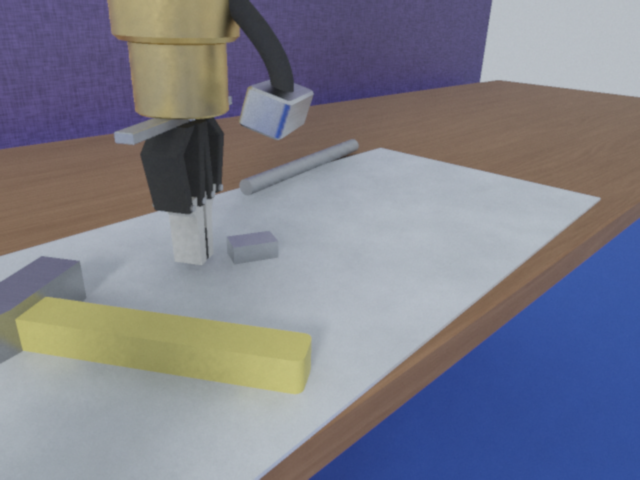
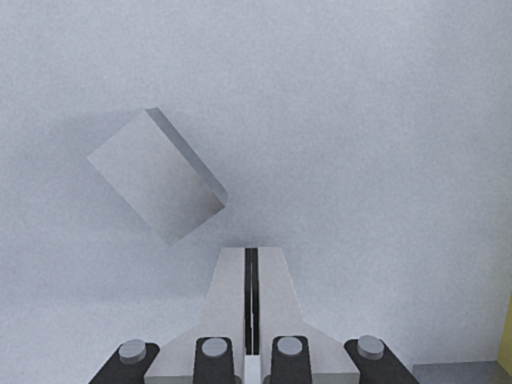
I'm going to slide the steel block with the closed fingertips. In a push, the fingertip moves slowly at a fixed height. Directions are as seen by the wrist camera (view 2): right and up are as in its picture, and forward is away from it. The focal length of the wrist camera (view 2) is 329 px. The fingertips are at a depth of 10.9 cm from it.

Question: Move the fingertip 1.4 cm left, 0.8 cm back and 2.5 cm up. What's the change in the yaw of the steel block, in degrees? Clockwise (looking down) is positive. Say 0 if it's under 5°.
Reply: -11

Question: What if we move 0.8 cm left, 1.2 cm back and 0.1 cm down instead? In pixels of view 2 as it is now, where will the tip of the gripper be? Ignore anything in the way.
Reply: (222, 288)
